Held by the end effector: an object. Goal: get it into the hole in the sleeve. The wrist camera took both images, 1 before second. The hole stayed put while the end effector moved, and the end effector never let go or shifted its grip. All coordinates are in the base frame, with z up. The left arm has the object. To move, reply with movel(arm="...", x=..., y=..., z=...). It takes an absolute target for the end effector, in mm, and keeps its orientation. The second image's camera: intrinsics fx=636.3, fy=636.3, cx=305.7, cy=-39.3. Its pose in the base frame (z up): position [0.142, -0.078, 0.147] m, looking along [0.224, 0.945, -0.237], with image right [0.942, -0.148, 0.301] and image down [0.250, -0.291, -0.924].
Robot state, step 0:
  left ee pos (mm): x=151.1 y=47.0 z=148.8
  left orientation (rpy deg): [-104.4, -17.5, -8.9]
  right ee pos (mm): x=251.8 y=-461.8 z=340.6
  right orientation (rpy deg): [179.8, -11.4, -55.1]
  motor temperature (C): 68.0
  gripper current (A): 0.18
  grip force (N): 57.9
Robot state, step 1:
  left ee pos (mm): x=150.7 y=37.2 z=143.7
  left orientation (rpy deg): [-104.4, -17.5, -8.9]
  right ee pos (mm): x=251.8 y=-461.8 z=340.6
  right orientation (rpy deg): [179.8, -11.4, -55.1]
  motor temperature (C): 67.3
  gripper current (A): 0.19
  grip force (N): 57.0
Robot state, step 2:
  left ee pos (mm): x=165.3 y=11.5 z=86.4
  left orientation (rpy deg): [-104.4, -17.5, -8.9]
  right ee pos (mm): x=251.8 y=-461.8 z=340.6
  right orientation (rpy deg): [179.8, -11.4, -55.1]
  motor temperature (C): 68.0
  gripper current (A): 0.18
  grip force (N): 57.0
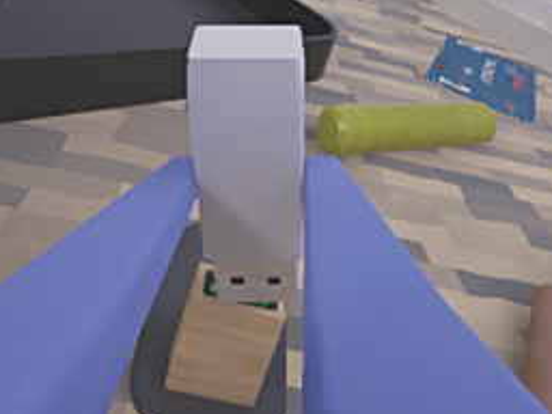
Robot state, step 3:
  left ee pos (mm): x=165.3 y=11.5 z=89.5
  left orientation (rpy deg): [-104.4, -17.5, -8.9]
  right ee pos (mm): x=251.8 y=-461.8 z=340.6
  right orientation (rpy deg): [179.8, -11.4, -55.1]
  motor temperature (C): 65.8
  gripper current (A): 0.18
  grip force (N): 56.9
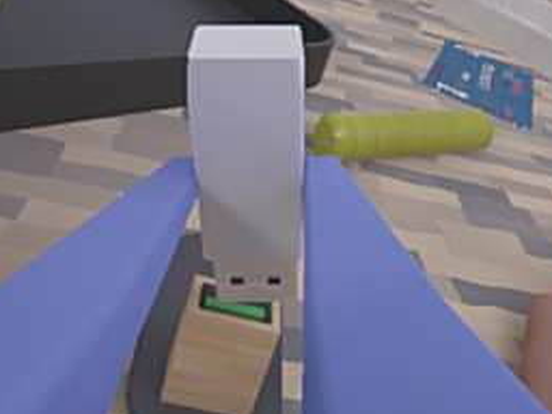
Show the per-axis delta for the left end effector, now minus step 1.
x=14.6 y=-25.7 z=-54.2
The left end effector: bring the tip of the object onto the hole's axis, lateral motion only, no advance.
movel(arm="left", x=164.3, y=16.7, z=89.5)
